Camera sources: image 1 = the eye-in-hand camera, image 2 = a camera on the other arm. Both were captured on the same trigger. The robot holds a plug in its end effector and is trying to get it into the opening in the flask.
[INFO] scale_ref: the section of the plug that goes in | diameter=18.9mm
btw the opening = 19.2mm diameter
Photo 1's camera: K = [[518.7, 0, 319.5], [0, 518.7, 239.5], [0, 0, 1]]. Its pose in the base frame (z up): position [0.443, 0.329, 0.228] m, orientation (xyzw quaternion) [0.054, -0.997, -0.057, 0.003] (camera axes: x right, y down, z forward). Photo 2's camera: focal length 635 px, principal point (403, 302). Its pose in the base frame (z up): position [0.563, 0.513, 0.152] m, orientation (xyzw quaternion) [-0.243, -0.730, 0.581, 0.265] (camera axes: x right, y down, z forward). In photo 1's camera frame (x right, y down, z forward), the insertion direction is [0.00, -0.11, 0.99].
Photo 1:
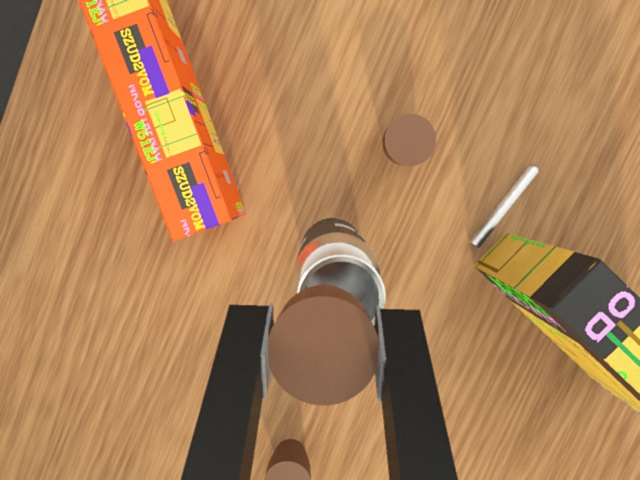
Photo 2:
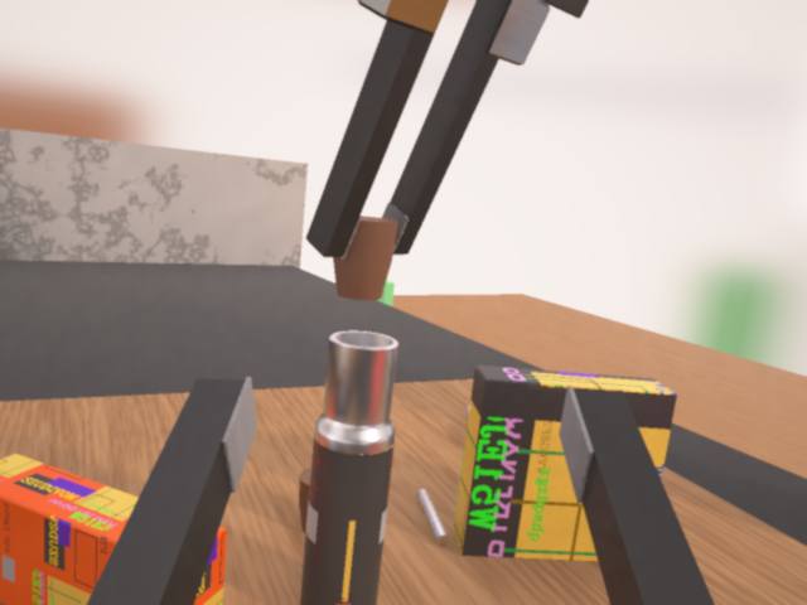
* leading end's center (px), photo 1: (324, 315)
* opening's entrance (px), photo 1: (341, 298)
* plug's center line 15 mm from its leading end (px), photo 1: (323, 335)
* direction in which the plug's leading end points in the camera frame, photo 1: [0.01, -0.12, 0.99]
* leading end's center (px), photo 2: (359, 295)
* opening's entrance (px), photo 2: (364, 339)
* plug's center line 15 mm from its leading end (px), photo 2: (363, 248)
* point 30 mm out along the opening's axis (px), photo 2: (372, 248)
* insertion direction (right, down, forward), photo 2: [-0.11, 0.98, 0.19]
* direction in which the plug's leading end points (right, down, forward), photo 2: [-0.10, 0.98, 0.20]
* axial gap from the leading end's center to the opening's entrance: 15 mm
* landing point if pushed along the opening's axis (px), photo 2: (354, 341)
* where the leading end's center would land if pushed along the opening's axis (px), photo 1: (323, 300)
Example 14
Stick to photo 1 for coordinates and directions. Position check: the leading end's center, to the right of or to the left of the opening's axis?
left
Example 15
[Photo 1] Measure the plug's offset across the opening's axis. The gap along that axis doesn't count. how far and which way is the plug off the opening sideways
4 mm left
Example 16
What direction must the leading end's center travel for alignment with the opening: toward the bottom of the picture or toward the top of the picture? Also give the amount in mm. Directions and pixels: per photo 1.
0 mm
